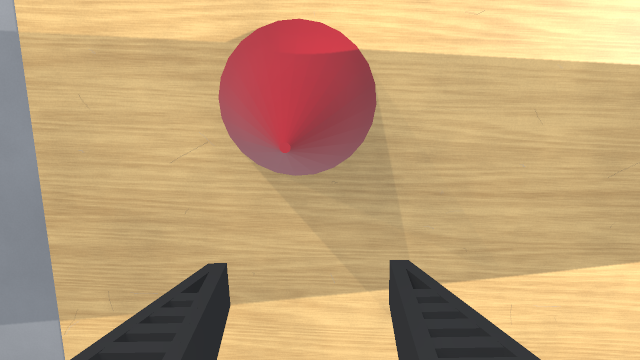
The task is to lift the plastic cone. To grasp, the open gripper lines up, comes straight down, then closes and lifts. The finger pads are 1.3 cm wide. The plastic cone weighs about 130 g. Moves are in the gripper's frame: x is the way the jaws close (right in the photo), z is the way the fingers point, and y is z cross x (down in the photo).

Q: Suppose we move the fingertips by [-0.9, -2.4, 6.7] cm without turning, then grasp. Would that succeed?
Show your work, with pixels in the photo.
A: Open fingertips: [229, 136] and [345, 133]
Their height above the table: 6.9 cm
Way in: clear.
The fingers overlap it by 1.7 cm from their tips.
Width at the pads: 1.7 cm
Once gripped, the pads press on it about 25° from head-on.
Weight: about 130 g
Center of mass: [294, 110], 0.0 cm horizontally from the middle of where it's gripped
The pads can hold that.
Answer: Yes
